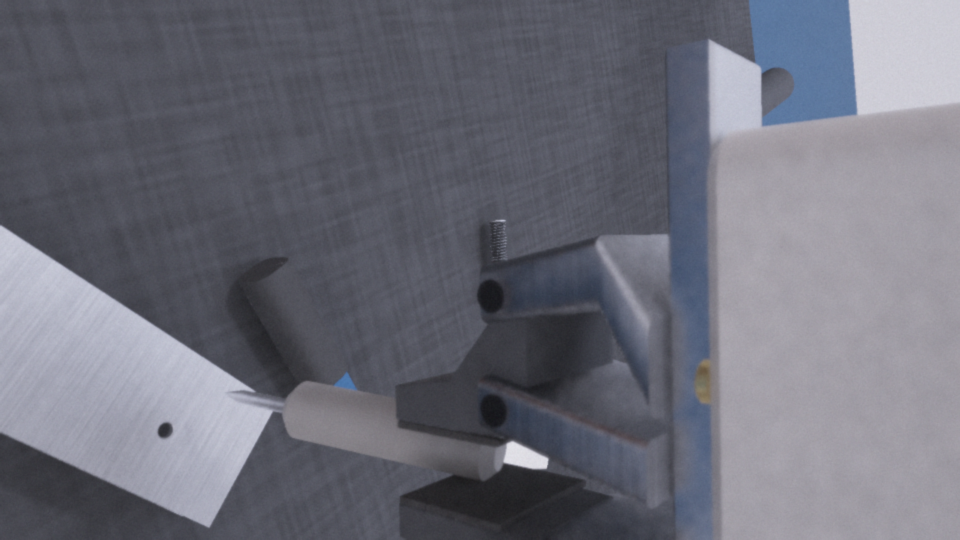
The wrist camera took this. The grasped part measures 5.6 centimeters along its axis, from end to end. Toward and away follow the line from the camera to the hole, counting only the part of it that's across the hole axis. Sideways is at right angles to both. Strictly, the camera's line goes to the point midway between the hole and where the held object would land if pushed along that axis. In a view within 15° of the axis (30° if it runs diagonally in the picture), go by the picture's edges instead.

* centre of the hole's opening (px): (166, 430)
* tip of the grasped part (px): (224, 393)
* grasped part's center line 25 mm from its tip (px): (338, 417)
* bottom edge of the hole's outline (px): (163, 438)
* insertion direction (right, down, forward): [-0.77, 0.01, 0.64]
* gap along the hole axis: 10.5 mm
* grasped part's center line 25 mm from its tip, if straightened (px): (305, 408)
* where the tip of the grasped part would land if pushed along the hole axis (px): (196, 387)
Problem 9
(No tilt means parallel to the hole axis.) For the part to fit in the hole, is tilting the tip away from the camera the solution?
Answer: Yes
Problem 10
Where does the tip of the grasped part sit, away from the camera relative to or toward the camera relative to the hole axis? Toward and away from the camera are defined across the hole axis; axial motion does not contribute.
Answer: away
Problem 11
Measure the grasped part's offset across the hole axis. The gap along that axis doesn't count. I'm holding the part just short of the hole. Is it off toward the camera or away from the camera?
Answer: It's off away from the camera.
